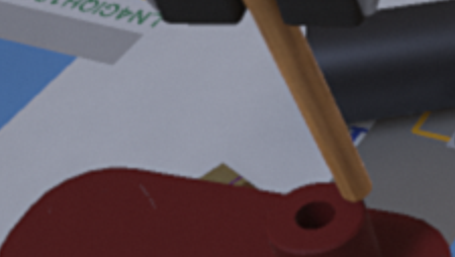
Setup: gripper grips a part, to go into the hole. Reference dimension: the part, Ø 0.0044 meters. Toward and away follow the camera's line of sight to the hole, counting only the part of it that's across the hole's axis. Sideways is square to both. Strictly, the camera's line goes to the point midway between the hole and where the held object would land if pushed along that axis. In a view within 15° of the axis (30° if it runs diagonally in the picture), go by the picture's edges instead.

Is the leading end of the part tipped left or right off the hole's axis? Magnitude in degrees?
right, 6°
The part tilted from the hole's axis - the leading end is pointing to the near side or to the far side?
far side
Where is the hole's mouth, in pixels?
(315, 215)
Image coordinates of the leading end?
(356, 188)
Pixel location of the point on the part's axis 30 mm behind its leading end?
(284, 38)
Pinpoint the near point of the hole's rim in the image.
(319, 228)
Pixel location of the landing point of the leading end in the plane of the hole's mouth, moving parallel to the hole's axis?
(360, 200)
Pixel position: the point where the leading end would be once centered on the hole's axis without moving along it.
(310, 202)
